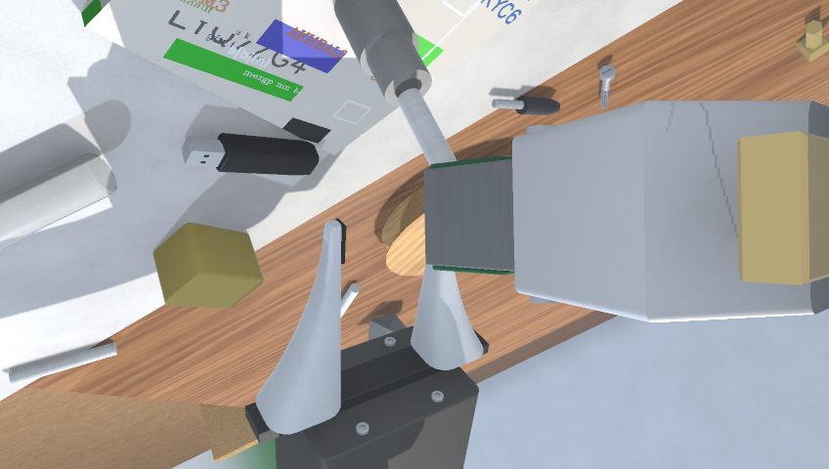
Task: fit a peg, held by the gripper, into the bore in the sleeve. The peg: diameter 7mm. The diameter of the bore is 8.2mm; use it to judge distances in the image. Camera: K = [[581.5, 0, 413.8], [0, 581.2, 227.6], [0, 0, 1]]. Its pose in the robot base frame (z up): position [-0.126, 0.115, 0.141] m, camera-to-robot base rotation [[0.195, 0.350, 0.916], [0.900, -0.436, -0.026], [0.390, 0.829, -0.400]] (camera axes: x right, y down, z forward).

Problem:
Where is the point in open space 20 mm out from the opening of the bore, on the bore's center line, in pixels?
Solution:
x=437, y=143
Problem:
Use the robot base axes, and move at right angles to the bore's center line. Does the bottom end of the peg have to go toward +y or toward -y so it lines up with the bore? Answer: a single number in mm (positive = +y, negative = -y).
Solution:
1
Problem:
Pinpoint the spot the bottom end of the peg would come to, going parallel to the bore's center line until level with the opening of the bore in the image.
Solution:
x=406, y=91
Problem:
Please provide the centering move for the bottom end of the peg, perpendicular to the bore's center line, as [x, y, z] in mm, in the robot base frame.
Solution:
[-0.8, 0.9, 0.0]
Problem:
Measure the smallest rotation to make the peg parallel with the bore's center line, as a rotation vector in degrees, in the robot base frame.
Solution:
[0, 0, 0]
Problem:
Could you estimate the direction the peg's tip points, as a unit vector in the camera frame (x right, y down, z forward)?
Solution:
[-0.39, -0.83, 0.40]
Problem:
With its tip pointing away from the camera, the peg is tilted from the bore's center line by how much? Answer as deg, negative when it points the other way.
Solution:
0.0
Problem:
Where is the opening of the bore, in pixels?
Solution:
x=408, y=88
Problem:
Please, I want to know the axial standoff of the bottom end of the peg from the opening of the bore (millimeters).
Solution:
2
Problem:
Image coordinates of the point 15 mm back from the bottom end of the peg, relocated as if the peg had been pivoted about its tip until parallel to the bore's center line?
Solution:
x=430, y=138
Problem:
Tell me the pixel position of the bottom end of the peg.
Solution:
x=408, y=97
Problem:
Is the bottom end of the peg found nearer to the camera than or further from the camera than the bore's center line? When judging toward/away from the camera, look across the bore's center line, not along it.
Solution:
Further
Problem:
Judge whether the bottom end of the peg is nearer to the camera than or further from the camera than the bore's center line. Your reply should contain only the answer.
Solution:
Further
